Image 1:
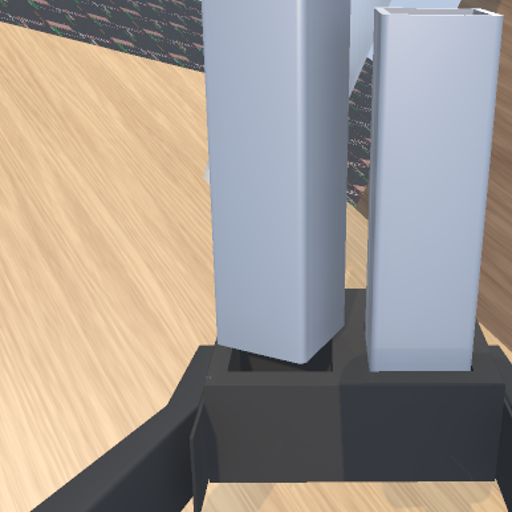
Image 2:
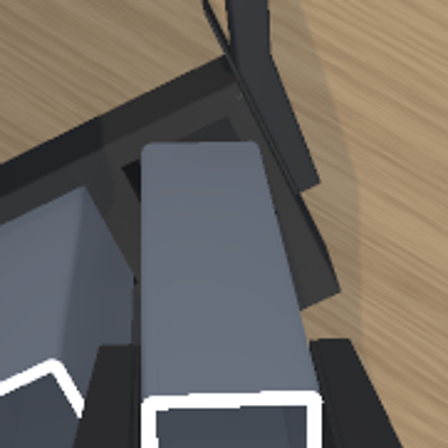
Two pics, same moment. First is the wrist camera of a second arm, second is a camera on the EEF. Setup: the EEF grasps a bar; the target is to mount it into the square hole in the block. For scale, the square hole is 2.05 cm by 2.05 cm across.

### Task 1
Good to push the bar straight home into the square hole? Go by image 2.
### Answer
No. Roll the bar 25° anticlockwise, as seen from its back end. Then guide it straight in.
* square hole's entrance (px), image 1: (282, 345)
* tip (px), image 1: (282, 333)
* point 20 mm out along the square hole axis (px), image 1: (281, 256)
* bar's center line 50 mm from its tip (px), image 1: (279, 85)
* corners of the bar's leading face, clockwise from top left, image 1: (214, 343), (264, 306), (346, 323), (304, 364)
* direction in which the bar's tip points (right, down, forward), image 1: [-0.02, 0.94, 0.34]
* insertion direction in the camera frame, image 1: [-0.01, 0.93, 0.37]
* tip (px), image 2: (201, 197)
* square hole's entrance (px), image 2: (200, 192)
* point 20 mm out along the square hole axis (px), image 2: (204, 233)
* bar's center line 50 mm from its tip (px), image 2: (216, 328)
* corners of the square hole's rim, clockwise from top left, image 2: (121, 167), (227, 115), (278, 216), (174, 266)
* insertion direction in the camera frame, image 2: [-0.05, -0.30, 0.95]
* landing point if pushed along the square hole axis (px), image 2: (200, 192)
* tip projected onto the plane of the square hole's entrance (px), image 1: (282, 345)
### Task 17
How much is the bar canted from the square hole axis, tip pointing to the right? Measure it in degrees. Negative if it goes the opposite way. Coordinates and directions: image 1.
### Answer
0
